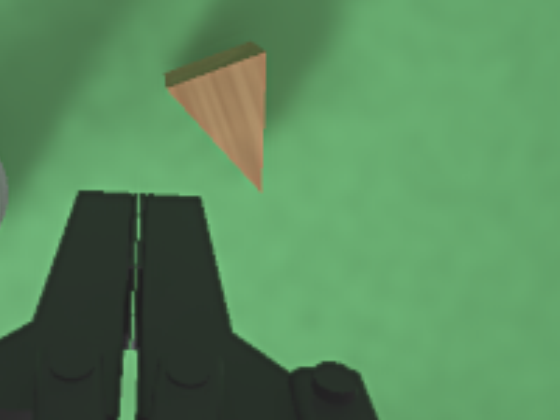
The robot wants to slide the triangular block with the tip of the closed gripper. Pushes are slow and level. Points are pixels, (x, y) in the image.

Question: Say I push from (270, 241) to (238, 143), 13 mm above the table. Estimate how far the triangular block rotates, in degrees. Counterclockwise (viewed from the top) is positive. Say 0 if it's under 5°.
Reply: 0
